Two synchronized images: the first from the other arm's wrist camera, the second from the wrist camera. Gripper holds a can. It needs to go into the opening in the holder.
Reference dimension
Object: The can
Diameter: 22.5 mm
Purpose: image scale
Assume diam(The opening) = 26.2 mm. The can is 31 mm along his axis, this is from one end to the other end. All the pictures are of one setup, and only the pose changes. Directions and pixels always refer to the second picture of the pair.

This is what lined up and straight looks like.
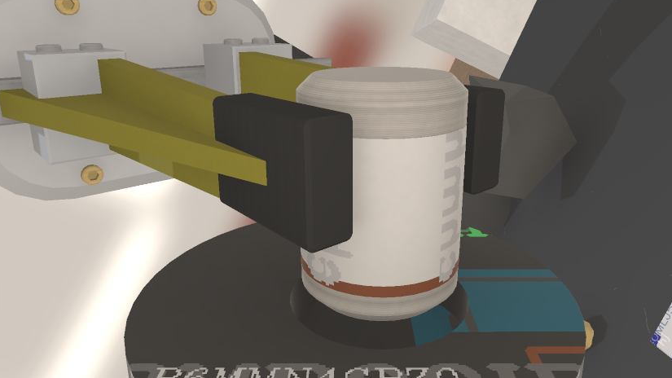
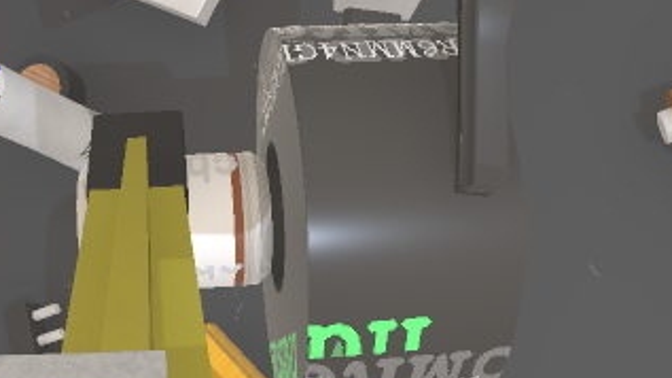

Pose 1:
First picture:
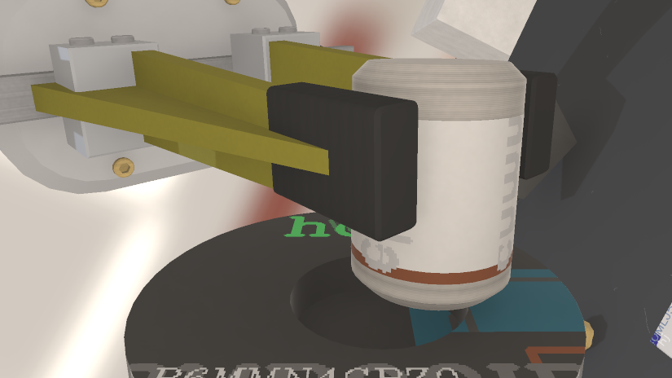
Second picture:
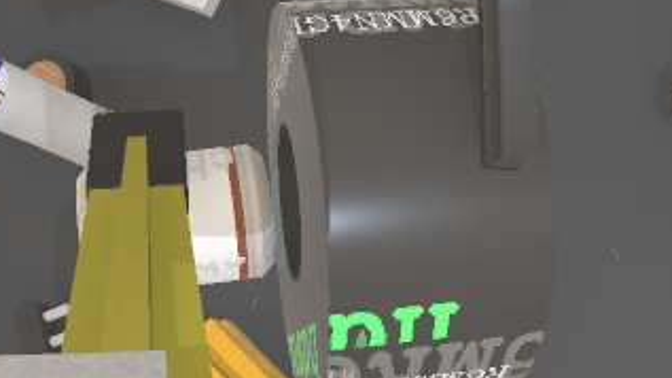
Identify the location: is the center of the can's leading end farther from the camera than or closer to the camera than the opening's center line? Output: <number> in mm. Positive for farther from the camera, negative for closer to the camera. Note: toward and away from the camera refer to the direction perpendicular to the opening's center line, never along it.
7.1
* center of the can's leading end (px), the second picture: (266, 209)

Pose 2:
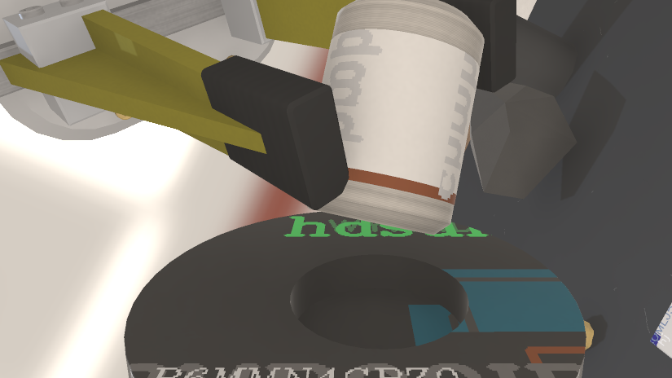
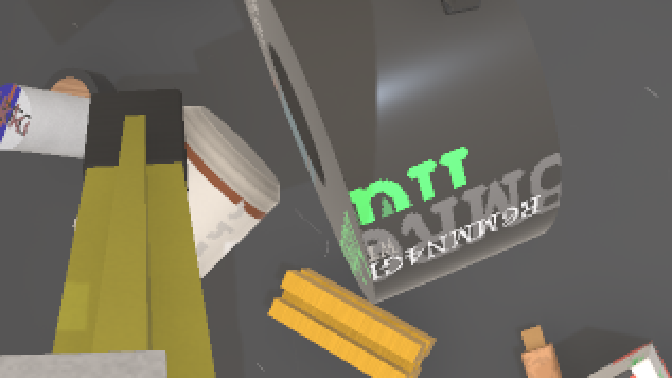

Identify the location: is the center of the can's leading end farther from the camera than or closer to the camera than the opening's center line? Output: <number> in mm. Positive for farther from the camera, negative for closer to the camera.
-1.6
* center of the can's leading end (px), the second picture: (240, 144)

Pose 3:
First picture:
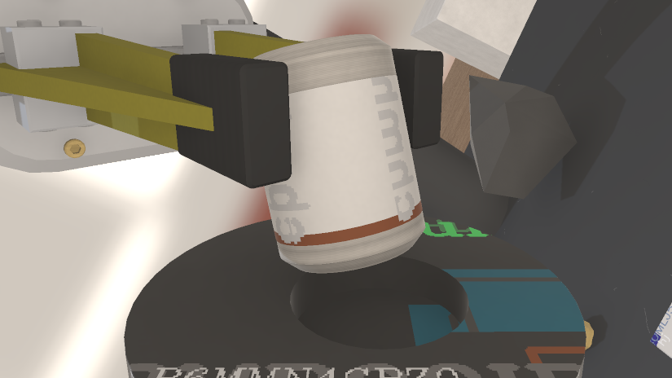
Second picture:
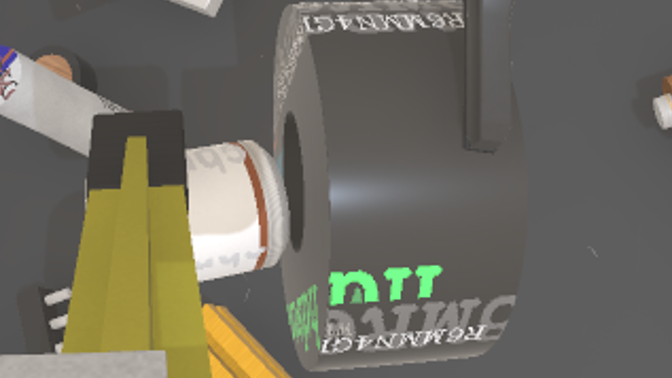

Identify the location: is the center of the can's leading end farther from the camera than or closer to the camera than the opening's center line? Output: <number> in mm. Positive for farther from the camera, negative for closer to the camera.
-4.3
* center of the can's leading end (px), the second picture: (268, 201)

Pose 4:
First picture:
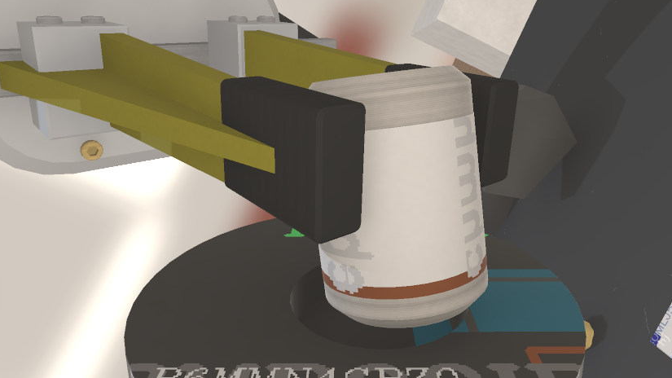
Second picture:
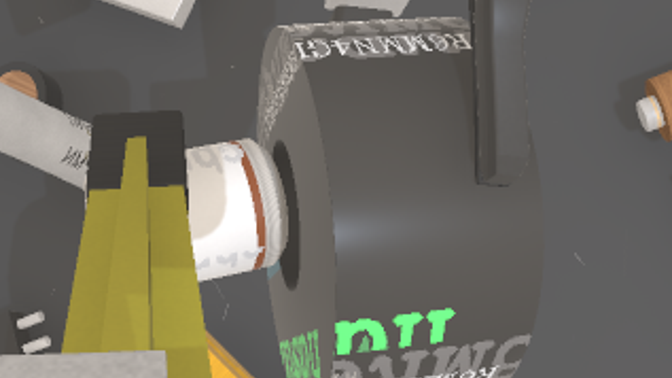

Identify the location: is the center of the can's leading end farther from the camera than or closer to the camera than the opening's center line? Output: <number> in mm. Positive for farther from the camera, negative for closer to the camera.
4.4
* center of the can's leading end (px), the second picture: (269, 200)
